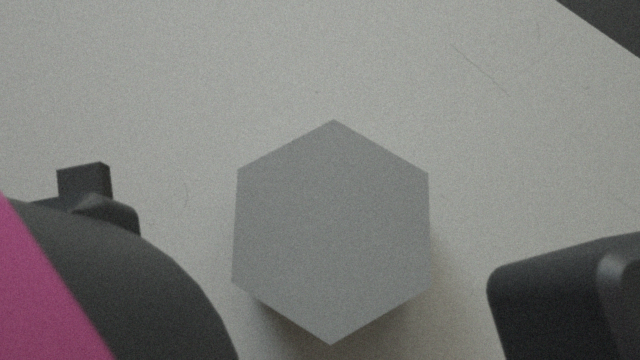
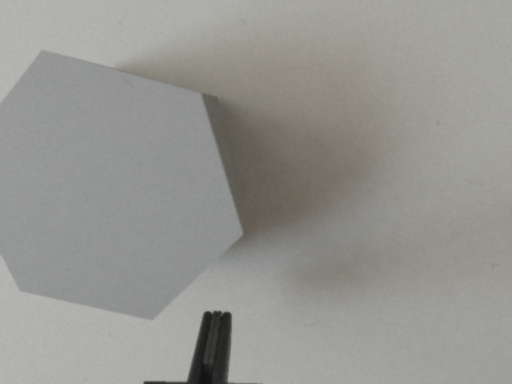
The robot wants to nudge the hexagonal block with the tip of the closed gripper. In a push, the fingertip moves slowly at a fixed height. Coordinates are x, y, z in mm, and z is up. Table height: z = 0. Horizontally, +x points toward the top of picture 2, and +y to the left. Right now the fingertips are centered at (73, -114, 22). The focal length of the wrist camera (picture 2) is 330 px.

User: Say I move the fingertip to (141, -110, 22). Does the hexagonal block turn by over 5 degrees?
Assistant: Yes.

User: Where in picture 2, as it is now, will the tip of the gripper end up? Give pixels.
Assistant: (198, 153)

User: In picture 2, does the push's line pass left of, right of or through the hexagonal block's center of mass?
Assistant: Right of it
